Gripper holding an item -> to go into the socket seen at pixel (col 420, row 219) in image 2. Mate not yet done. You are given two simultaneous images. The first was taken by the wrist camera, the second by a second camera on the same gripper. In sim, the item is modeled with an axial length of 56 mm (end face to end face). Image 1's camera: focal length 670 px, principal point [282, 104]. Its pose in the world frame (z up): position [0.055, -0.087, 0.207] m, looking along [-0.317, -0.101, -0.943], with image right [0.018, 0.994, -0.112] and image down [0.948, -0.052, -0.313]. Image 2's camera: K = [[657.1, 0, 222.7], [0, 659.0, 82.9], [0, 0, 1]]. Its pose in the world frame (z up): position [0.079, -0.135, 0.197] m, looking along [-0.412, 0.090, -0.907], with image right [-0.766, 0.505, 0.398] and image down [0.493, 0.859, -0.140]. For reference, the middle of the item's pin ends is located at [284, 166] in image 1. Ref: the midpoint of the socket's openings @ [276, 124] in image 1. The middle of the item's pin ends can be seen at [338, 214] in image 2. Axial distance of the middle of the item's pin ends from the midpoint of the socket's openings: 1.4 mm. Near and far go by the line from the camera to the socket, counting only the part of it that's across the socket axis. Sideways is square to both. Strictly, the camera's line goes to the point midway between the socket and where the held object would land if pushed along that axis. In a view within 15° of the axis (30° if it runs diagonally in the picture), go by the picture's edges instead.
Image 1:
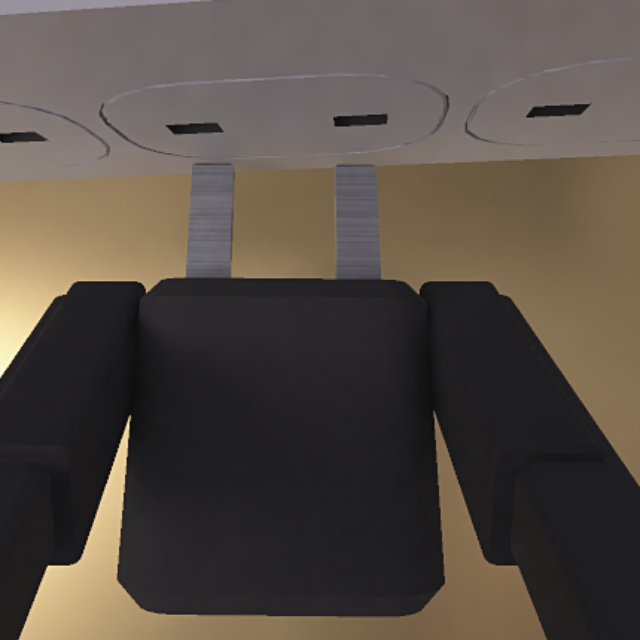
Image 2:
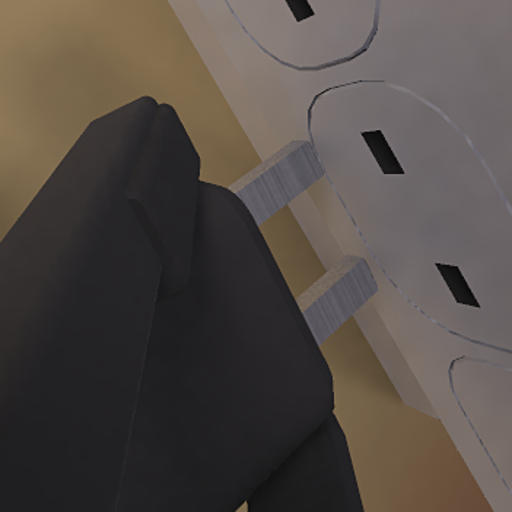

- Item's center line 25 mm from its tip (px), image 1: [282, 334]
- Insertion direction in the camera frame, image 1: [-0.02, -0.95, 0.32]
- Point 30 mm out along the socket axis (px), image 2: [261, 363]
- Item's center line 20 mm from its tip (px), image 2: [247, 288]
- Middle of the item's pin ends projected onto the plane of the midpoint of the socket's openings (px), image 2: [344, 209]
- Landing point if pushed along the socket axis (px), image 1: [284, 157]
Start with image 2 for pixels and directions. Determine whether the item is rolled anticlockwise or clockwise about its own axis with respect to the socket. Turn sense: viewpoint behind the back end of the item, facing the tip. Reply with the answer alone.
Clockwise
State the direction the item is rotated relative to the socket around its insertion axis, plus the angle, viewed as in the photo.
clockwise, 7°
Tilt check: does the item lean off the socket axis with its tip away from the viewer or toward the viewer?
Away
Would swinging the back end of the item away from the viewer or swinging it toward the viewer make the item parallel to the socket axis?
Away
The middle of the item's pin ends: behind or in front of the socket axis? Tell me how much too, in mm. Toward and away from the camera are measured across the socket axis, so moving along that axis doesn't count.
15.9 mm behind
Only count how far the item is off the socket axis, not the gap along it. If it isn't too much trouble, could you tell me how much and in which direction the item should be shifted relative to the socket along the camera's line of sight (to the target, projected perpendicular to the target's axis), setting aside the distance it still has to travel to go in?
15.9 mm toward the camera
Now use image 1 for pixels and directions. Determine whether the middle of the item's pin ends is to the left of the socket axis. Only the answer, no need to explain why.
No
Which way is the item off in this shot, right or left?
It's off to the right.
